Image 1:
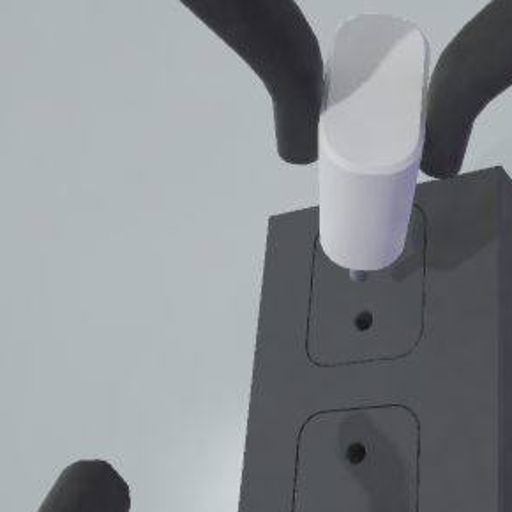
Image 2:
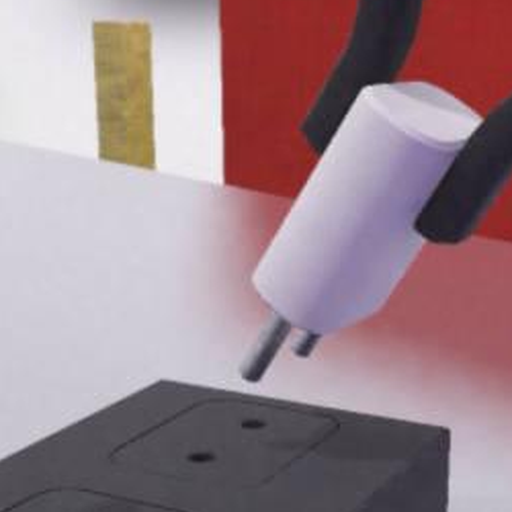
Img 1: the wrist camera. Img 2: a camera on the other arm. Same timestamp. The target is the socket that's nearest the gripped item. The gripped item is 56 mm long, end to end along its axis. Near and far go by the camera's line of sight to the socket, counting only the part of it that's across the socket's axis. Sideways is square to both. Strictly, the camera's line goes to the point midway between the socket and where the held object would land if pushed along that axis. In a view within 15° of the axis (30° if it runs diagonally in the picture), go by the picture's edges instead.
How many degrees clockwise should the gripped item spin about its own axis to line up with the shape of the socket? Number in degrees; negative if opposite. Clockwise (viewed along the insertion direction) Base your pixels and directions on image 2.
-1
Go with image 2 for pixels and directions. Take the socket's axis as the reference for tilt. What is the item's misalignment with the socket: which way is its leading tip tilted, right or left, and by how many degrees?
Left, 28 degrees
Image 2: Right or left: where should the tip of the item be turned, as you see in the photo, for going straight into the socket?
right
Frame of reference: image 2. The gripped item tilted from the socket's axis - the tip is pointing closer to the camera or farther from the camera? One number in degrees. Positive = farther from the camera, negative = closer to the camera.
16
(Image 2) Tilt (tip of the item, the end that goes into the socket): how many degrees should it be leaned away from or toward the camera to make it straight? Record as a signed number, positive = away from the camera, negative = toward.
-16°
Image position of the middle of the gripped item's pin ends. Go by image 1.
(362, 236)
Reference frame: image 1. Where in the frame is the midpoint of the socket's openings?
(365, 283)
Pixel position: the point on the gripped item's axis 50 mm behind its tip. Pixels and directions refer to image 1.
(374, 107)
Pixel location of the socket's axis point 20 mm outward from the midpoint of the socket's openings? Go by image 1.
(321, 252)
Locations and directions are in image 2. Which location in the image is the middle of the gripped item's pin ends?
(274, 363)
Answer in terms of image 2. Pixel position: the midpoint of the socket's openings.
(228, 439)
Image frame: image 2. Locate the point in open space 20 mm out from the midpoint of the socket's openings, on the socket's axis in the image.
(226, 337)
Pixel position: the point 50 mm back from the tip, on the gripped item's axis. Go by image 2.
(415, 139)
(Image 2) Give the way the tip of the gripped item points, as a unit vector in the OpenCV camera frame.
[-0.49, 0.75, 0.46]
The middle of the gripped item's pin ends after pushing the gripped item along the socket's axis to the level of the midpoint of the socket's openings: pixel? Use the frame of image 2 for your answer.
(274, 437)
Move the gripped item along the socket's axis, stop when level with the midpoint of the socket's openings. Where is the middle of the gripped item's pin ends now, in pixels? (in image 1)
(392, 261)
